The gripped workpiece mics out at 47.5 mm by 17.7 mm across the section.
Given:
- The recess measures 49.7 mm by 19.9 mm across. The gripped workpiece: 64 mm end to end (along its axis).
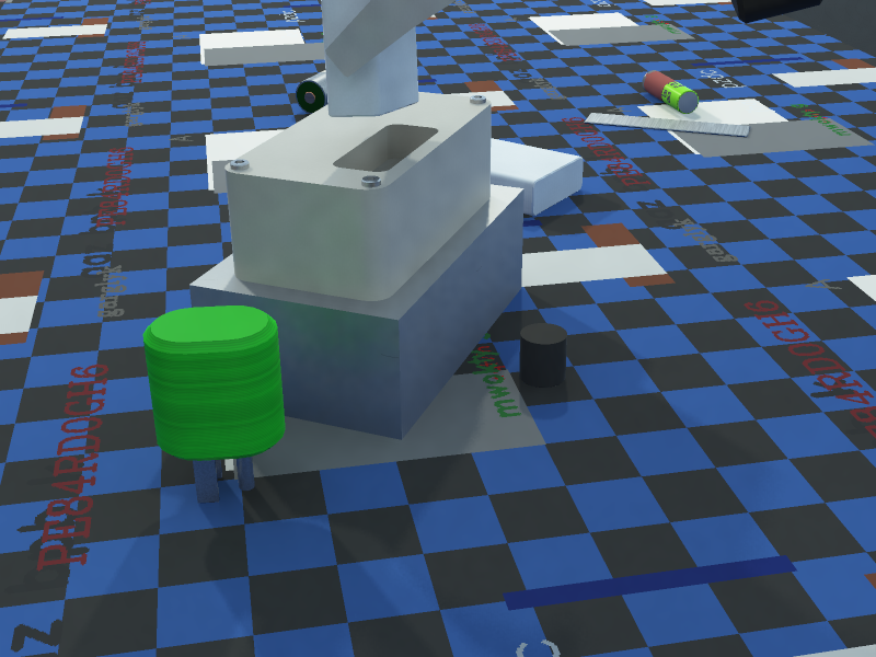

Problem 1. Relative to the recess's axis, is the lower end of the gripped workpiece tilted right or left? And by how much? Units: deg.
right, 1 deg
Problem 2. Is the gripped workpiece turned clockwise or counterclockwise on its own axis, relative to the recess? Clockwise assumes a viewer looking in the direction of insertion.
counterclockwise
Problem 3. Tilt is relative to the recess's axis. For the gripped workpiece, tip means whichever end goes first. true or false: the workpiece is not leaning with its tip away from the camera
true
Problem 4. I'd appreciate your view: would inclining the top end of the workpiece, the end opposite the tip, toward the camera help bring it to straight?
Yes
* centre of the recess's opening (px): (387, 146)
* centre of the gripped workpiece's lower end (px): (375, 109)
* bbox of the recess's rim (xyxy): [328, 123, 442, 173]
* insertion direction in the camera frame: [0.01, 0.89, 0.45]
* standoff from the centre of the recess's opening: 13.1 mm
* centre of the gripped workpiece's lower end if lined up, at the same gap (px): (386, 108)
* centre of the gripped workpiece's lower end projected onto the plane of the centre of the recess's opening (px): (377, 147)
